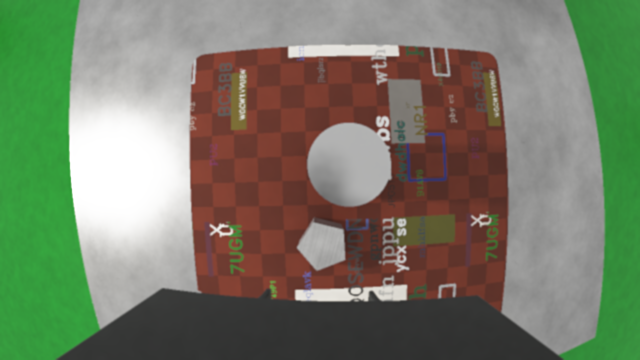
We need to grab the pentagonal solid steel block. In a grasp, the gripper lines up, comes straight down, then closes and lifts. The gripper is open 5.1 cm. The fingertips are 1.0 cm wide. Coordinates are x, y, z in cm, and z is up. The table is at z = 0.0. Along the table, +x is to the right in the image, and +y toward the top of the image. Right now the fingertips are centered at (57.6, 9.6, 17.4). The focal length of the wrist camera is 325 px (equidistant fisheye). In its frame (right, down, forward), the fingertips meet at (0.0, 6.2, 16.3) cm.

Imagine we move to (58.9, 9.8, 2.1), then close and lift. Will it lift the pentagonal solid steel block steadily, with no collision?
No.

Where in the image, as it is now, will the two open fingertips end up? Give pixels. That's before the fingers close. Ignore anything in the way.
(308, 240) and (360, 241)

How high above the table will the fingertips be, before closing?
2.1 cm
